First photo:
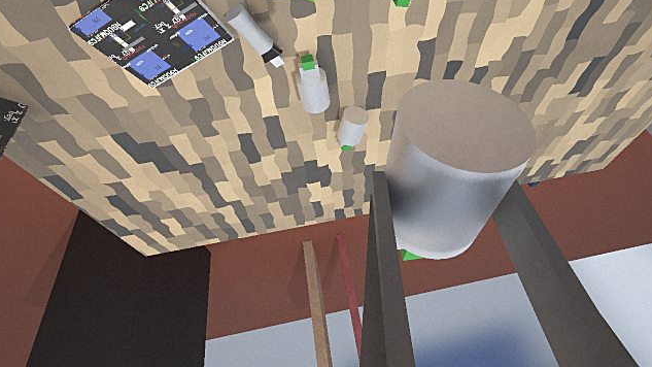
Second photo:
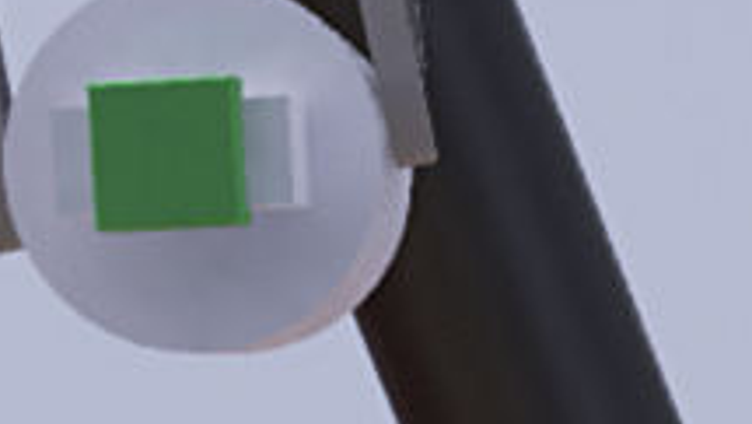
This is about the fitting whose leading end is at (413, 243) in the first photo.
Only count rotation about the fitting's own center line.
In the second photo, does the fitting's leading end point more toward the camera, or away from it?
Toward
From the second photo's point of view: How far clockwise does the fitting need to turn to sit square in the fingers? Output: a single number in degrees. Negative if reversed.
-9
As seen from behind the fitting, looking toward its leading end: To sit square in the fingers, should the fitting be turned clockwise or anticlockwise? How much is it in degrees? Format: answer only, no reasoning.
Clockwise, 9°
